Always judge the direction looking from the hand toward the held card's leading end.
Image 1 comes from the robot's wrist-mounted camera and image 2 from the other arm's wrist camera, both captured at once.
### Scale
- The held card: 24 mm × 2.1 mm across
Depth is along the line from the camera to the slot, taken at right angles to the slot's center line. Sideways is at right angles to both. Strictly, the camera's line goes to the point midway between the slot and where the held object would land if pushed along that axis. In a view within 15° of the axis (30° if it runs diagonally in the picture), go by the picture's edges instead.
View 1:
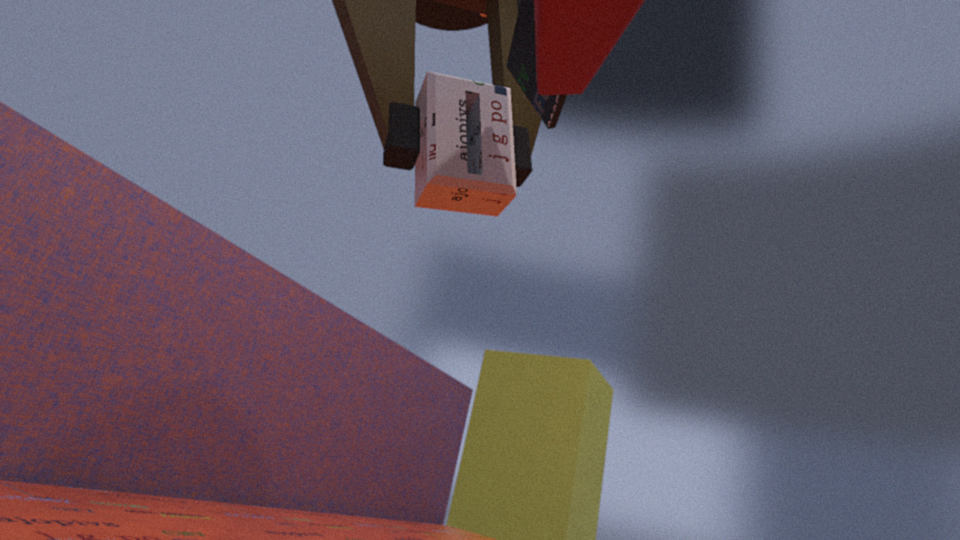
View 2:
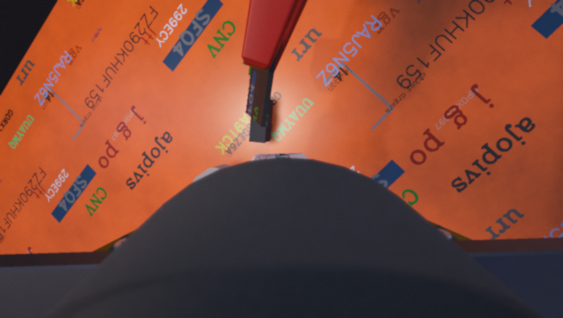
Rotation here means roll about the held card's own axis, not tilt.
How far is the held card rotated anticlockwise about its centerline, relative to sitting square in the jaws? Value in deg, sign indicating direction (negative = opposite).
20.8
